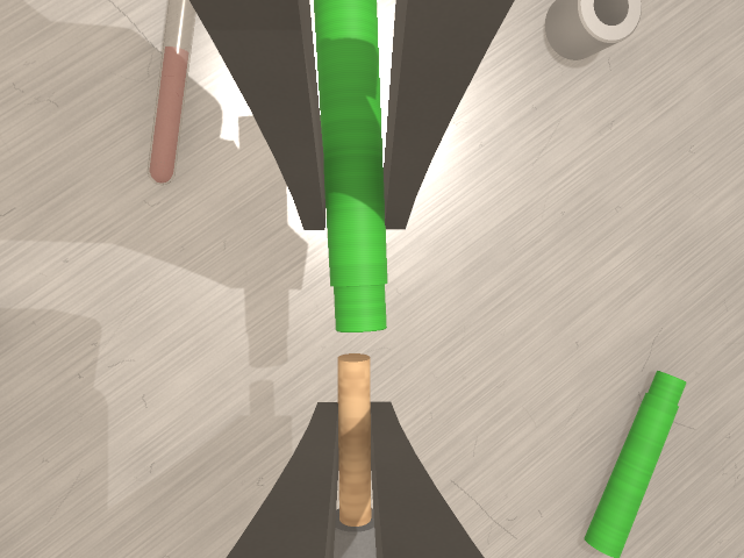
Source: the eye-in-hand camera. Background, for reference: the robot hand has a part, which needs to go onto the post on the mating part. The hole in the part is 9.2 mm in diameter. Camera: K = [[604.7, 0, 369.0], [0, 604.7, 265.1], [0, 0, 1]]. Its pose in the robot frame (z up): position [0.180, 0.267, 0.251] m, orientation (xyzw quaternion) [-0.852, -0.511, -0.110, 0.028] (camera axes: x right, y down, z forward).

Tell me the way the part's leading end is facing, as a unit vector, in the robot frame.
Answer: [0.90, -0.44, 0.09]
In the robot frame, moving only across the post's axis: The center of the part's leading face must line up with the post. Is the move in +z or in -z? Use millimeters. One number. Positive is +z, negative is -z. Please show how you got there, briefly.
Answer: Move right ≈ -2.0 mm, along [0.45, 0.87, 0.19]
Move away from the camera ≈ -2.3 mm, along [0.05, 0.19, -0.98]
z: -2.0 × 0.19 + -2.3 × -0.98 = 1.9 mm
=> 1.9
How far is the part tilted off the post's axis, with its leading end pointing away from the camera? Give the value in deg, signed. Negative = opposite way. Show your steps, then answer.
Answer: If it were straight, the part would be seen about 77° from end-on
It's seen about 85° from end-on
Its back end leans 85 - 77 = 8° away from the camera, so its leading end points towards the camera
=> -8
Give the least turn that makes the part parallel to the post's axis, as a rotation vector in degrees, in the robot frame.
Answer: [3, 7, -1]
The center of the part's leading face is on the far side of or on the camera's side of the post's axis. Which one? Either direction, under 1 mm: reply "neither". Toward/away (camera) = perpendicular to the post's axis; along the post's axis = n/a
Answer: Far side
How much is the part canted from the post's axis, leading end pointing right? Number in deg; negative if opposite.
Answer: 2
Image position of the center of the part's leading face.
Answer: [361, 329]
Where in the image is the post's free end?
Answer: [353, 357]
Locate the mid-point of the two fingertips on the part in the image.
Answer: [354, 205]
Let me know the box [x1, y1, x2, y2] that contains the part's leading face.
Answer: [335, 327, 386, 332]
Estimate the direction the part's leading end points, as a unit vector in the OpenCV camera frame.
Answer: [0.05, 1.00, -0.01]
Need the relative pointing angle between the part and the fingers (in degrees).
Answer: 68
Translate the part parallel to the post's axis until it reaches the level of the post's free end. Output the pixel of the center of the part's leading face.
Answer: [361, 355]
